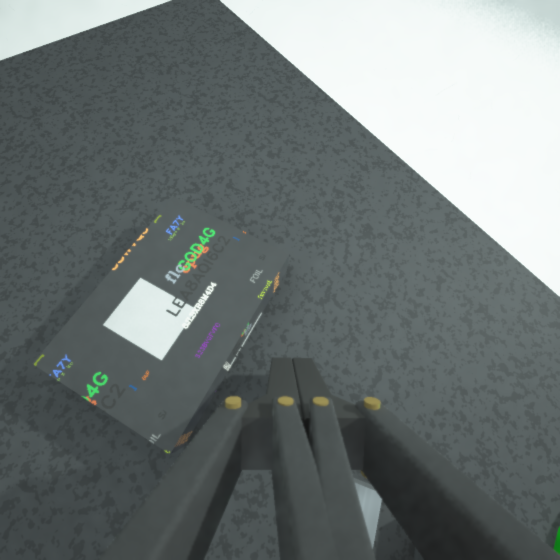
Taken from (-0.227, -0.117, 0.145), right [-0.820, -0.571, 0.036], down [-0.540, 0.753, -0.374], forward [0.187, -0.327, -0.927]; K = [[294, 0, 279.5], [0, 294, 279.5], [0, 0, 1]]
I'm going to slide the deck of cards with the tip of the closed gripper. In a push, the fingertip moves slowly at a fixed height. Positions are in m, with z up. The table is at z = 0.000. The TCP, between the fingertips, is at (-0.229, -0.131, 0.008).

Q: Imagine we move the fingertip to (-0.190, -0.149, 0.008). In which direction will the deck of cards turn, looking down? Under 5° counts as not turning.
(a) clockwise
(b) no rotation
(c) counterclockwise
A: c

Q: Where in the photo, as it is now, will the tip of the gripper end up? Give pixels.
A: (245, 295)

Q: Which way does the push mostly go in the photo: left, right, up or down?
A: up

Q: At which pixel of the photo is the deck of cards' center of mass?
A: (178, 310)

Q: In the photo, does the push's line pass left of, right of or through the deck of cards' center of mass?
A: Right of it
